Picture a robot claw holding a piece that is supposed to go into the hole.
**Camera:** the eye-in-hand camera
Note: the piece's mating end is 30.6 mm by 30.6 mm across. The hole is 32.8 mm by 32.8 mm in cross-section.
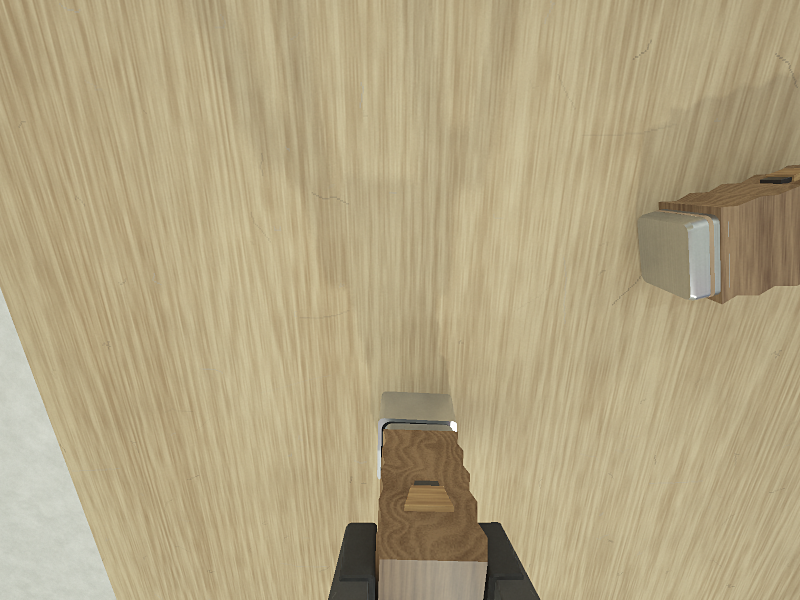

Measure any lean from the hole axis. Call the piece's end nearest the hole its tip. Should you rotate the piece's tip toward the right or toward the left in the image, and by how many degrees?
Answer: Toward the right, 2°
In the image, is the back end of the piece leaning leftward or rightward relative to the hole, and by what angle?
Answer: Rightward, 2°
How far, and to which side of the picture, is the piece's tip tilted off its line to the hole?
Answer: 2° to the left
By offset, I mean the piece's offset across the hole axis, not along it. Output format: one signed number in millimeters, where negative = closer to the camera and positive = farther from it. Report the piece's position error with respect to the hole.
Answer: -2.5
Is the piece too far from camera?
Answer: No
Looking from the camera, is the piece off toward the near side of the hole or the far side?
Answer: Near side
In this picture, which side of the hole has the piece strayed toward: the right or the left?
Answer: It has strayed toward the right.
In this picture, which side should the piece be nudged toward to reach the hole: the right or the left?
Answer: It should be nudged toward the left.
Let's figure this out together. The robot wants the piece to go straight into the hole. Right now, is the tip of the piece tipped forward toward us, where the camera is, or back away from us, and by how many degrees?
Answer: Back away from us, 5 degrees.
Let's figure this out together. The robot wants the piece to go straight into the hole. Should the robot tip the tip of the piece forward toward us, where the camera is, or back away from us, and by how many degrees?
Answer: Forward toward us, 5 degrees.
